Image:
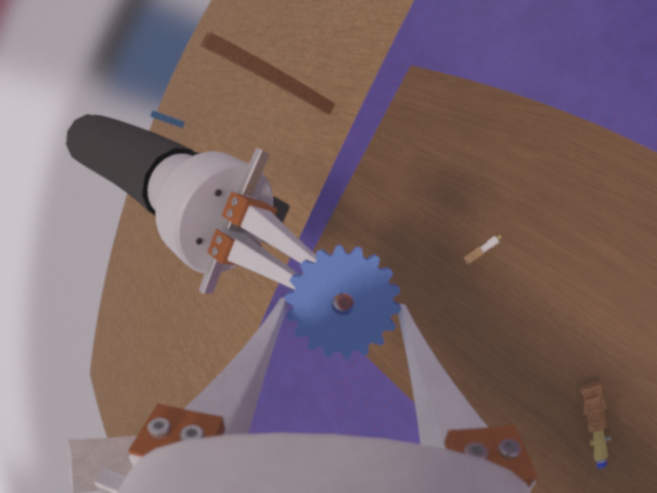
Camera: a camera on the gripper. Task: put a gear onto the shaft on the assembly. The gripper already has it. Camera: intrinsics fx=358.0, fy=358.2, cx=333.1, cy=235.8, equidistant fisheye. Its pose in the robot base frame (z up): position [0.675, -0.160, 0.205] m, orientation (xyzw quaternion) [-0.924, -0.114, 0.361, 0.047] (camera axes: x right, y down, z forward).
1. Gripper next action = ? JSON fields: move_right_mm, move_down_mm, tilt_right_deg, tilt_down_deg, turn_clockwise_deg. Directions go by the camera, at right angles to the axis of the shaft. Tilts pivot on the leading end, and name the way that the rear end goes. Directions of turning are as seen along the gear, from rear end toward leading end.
{"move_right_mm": -1.6, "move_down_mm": 3.7, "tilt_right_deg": -10, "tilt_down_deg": 0, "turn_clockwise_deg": 0}
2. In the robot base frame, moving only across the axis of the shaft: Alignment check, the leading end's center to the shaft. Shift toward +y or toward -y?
-y
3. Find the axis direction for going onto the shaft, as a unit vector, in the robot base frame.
[-0.51, 0.06, -0.86]
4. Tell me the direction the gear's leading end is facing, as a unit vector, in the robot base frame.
[-0.65, 0.02, -0.76]
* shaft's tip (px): [344, 303]
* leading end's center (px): [343, 300]
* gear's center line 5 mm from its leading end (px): [343, 302]
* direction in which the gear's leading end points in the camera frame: [0.04, -0.01, 1.00]
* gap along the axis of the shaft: 11.3 mm
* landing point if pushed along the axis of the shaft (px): [347, 296]
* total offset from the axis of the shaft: 4.0 mm
